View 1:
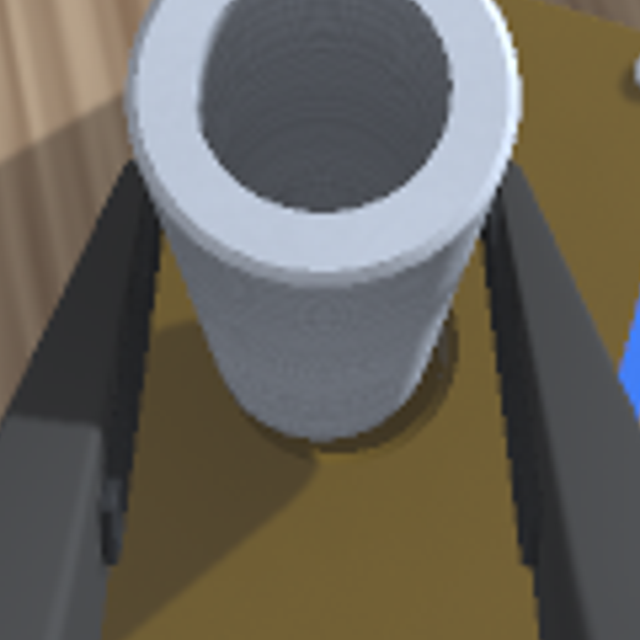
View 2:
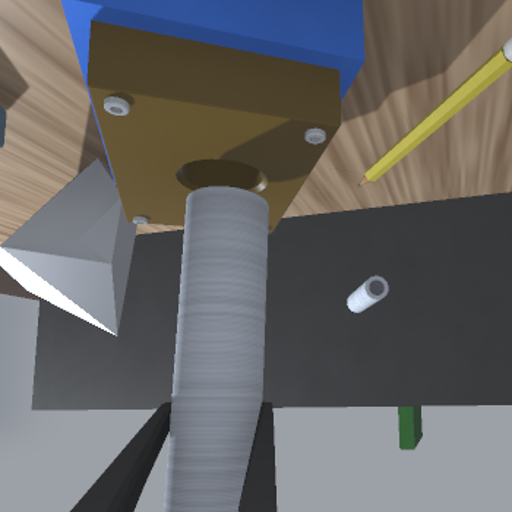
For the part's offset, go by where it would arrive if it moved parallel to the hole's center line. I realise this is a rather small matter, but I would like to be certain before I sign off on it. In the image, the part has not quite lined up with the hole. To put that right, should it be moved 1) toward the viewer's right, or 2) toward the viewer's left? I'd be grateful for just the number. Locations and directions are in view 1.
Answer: 1
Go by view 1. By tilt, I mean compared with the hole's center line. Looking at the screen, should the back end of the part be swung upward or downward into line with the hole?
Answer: upward
